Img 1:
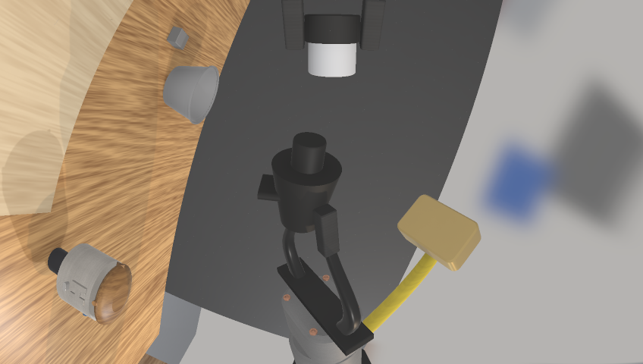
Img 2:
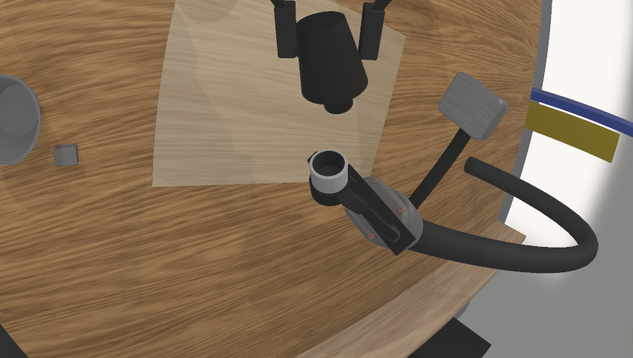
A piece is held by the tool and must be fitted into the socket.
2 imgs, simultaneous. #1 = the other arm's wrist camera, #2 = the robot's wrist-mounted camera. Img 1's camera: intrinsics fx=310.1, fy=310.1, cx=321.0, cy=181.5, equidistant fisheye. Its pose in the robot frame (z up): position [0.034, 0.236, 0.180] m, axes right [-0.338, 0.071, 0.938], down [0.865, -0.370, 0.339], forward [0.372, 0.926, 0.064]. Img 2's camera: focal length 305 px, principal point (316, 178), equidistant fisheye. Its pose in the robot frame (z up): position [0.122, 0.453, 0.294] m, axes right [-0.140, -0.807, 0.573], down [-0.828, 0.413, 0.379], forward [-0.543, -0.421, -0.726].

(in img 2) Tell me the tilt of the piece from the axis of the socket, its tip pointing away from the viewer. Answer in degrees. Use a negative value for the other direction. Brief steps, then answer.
Tip at (338, 105)
30 mm back along its center line: (327, 53)
If it were straight, that would be at (336, 54)
The difference has a component of 2.4 px away from the viewer
At about 1.14 px/mm, that's 2.4 / 1.14 = 2.1 mm
Its tail end leans asin(2.1 / 30) = 4° that way, so its tip points toward the viewer
So: -4
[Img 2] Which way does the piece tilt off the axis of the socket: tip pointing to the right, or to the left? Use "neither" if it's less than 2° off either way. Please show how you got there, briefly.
Tip at (338, 105)
30 mm back along its center line: (327, 53)
If it were straight, that would be at (336, 54)
The difference has a component of 8.9 px to the left
At about 2.28 px/mm, that's 8.9 / 2.28 = 3.9 mm
Its tail end leans asin(3.9 / 30) = 7° that way, so its tip points to the right
So: right
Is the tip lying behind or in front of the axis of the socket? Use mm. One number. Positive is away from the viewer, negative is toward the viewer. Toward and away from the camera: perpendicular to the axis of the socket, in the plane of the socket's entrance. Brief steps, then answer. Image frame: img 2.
Img 2: tip at (338, 105), socket at (328, 163)
Img 1: tip at (310, 139), socket at (331, 72)
Let g be the gap along the axis, d the offset away from img 2's camera, and s the offset to the right in img 2
s ≈ 7.0 mm
In img 2 it looks 28.5 mm out along the axis: 0.62 g + 0.78 d - 0.03 s = 28.5
In img 1 it looks 28.8 mm out along the axis: 0.98 g + 0.11 d + 0.16 s = 28.8
Solving: g = 26.5 mm, d = 15.8 mm
So: +15.8
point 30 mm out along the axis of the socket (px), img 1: (331, 134)
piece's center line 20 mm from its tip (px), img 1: (305, 177)
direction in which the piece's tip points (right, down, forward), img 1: [0.13, -0.81, -0.58]
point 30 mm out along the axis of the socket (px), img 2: (325, 122)
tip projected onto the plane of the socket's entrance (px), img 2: (340, 140)
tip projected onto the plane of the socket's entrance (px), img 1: (309, 79)
